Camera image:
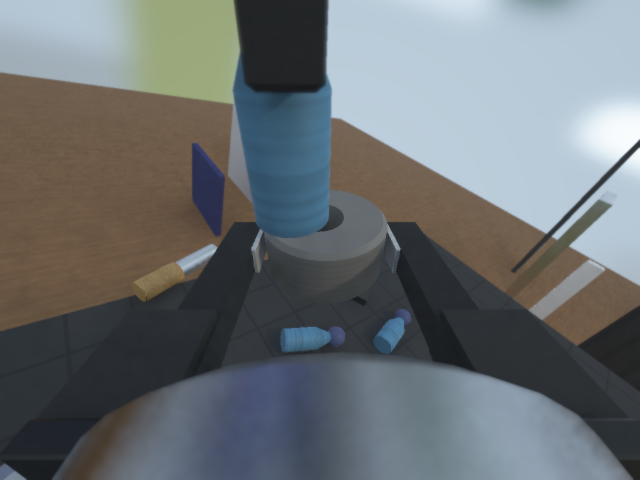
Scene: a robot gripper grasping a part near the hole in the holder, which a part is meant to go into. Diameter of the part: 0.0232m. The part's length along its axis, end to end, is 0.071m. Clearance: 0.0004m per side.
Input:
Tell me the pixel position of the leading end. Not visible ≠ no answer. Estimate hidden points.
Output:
(292, 217)
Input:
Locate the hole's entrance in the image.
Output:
(318, 216)
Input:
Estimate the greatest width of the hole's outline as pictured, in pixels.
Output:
52 px
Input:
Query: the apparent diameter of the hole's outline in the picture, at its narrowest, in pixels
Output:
28 px
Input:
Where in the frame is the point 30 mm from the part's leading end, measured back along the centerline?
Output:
(285, 116)
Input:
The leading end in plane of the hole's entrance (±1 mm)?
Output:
no
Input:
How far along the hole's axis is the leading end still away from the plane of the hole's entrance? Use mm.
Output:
19.5 mm
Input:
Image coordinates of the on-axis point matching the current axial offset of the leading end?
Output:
(317, 176)
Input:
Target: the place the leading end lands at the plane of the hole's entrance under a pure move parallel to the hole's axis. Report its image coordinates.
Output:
(296, 262)
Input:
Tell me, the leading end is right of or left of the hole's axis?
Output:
left
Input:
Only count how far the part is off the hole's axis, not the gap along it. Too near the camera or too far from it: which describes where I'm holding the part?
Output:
Too near the camera.
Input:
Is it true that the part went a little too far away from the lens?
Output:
No
